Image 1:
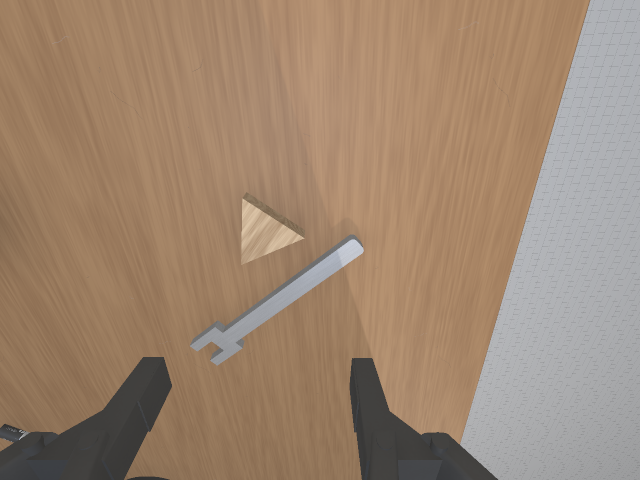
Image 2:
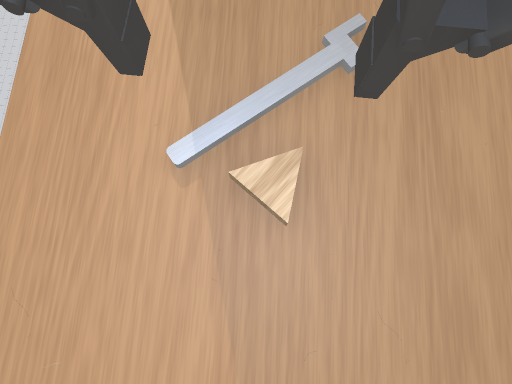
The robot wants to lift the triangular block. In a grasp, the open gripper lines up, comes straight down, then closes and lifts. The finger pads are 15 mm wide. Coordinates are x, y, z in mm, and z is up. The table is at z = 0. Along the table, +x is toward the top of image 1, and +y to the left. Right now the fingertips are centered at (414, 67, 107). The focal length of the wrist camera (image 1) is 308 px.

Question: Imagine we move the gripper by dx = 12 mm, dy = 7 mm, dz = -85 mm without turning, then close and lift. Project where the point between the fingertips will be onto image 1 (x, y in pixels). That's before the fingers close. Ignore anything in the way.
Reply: (268, 241)

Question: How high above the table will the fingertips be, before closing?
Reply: 22 mm

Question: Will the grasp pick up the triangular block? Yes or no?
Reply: No
